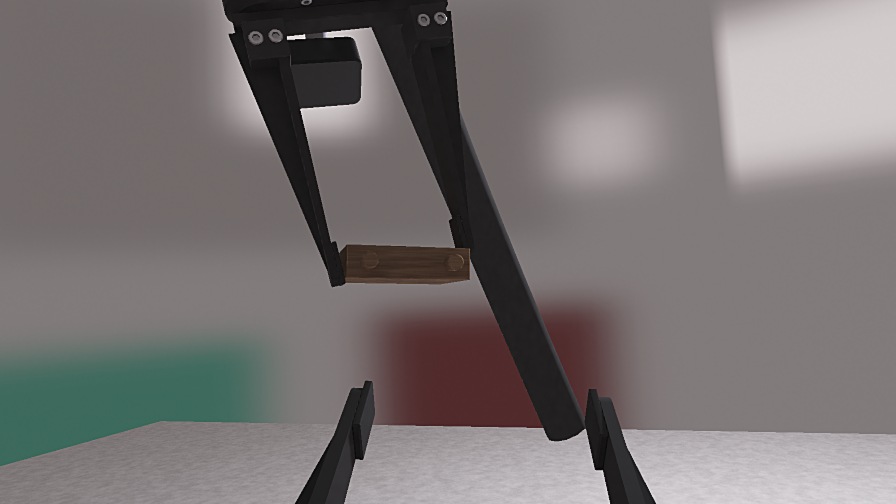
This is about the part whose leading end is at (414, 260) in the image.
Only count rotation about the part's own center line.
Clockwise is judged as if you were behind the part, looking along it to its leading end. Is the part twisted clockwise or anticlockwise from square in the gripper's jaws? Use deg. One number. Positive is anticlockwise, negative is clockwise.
+14.2
